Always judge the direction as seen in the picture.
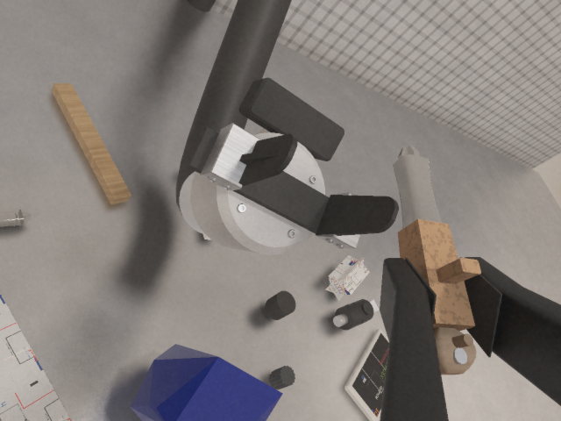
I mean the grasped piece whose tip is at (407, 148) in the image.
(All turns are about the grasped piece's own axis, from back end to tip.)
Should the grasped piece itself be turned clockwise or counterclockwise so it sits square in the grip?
Counterclockwise
